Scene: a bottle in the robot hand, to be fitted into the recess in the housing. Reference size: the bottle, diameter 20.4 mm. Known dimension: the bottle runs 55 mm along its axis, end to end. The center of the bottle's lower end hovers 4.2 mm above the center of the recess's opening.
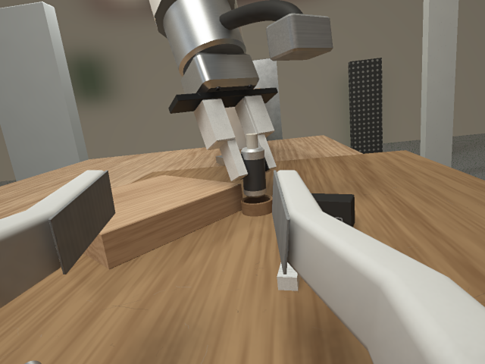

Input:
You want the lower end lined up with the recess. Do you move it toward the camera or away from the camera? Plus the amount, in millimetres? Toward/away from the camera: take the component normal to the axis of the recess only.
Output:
Unclear from this view: probably between 12 mm toward and 2 mm away. A closer look or another angle would help.
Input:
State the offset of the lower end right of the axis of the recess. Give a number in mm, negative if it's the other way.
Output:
-1
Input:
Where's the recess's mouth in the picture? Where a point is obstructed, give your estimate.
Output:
x=256, y=199
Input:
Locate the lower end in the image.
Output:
x=255, y=194
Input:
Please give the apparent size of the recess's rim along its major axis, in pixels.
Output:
26 px
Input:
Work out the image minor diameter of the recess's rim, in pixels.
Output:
8 px
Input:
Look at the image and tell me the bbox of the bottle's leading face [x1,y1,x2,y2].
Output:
[246, 191, 264, 197]
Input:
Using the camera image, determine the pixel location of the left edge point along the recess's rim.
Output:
x=243, y=200
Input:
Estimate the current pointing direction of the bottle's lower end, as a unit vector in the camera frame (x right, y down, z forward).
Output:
[0.07, 0.96, 0.27]
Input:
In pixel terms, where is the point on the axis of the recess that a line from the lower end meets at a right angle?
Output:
x=256, y=194
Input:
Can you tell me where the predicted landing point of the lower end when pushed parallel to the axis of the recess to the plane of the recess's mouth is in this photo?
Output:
x=255, y=199
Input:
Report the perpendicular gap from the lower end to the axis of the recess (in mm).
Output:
1 mm
